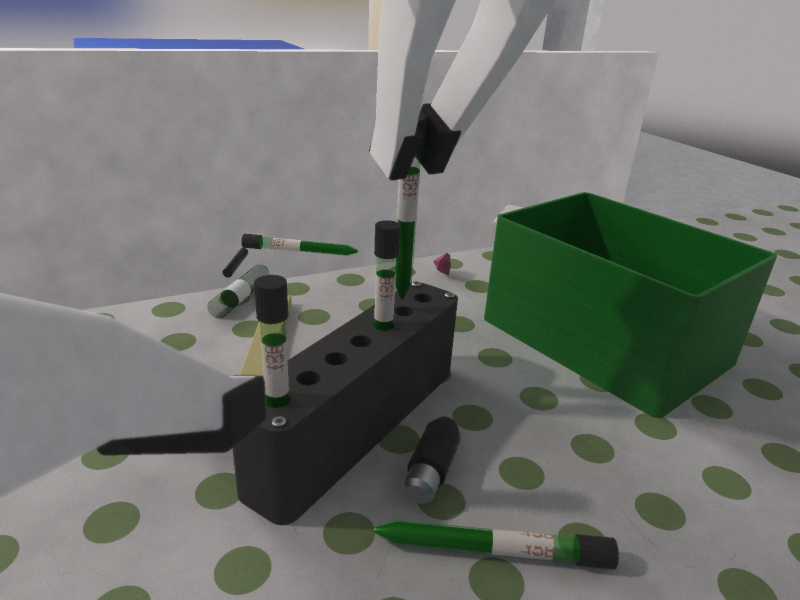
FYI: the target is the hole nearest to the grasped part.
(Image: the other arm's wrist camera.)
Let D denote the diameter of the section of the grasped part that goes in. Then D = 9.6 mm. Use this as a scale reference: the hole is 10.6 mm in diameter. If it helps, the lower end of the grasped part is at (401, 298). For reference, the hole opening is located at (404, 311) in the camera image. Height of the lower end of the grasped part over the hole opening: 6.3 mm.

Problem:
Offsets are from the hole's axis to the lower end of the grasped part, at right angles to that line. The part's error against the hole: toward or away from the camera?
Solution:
Away
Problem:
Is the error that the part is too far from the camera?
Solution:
Yes
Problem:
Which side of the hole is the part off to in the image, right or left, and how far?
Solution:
Left, 1.7 mm
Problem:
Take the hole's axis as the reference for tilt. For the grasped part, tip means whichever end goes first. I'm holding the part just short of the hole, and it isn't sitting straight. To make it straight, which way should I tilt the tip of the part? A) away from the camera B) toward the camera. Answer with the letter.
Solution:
B
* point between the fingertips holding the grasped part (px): (406, 161)
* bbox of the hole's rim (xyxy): [394, 306, 414, 316]
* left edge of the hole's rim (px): (394, 310)
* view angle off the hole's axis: 61°
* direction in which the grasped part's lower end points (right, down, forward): [-0.05, 0.81, 0.59]
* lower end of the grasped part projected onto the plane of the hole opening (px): (401, 308)
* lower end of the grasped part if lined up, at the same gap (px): (404, 300)
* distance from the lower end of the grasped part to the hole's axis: 2.9 mm
